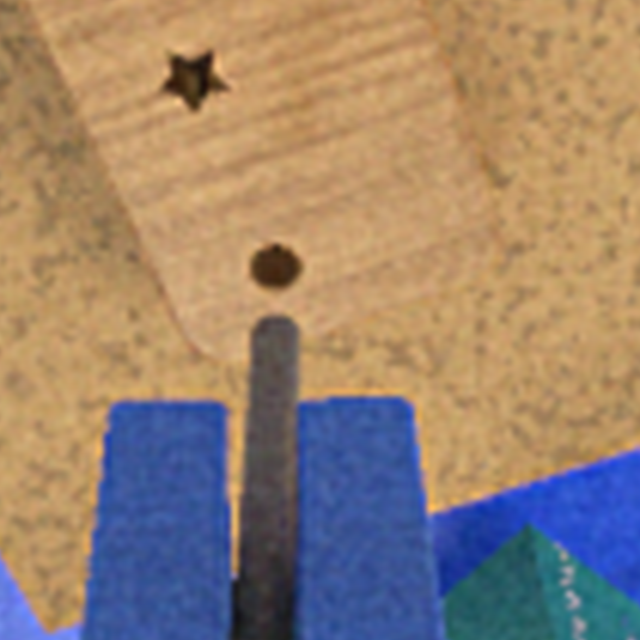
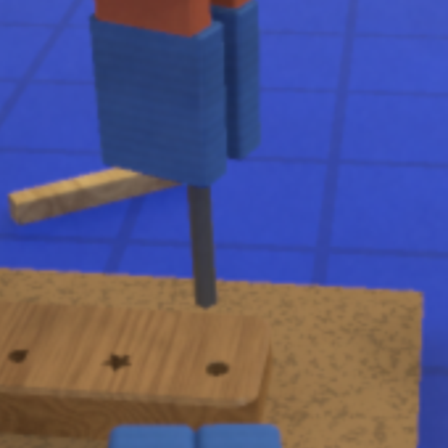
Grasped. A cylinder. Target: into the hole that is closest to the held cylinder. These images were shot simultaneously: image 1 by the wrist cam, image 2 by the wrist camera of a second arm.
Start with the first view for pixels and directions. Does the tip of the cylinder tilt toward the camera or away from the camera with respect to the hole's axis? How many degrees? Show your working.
Tip at [276, 331]
30 mm back along its center line: [266, 534]
If it were straight, that would be at [281, 533]
The difference has a component of 0.6 px away from the camera
At about 10.44 px/mm, that's 0.6 / 10.44 = 0.1 mm
Its tail end leans asin(0.1 / 30) = 0° that way
Answer: 0 degrees
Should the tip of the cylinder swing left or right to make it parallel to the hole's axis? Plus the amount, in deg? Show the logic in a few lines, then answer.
Tip at [276, 331]
30 mm back along its center line: [266, 534]
If it were straight, that would be at [281, 533]
The difference has a component of 14.6 px left
At about 13.1 px/mm, that's 14.6 / 13.1 = 1.1 mm
Its tail end leans asin(1.1 / 30) = 2° that way, so its tip points right
Answer: 2 degrees left
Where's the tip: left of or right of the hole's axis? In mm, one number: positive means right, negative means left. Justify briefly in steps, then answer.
Tip at [276, 331], hole at [274, 269]
Gap along the axis ≈ 15.3 mm
Pushed straight in, it lands at [274, 251]
Its miss has a component of 0.0 px left
Scale that way ≈ 10.18 px/mm
Offset = 0.0 / 10.18 = 0.0 mm
Answer: 0.0
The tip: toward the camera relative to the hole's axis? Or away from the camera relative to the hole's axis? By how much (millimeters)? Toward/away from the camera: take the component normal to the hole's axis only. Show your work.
The first view: tip at [276, 331], hole at [274, 269]
The second view: tip at [206, 303], hole at [217, 368]
Let g be the gap along the axis, d the offset away from the first view's camera, and s the offset to the right in the first view
s ≈ 0.0 mm
In the first view it looks 5.7 mm out along the axis: 0.48 g + 0.88 d = 5.7
In the second view it looks 13.2 mm out along the axis: 0.83 g - 0.28 d + 0.49 s = 13.2
Solving: g = 15.3 mm, d = -1.9 mm
Answer: 1.9 mm toward
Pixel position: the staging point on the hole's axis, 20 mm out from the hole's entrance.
[277, 377]
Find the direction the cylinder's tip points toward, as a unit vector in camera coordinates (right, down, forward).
[-0.03, -0.52, 0.85]
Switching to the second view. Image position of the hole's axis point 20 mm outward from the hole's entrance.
[213, 286]
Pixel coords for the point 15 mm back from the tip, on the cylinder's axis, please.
[202, 240]
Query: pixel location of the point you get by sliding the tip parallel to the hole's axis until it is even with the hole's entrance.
[208, 365]
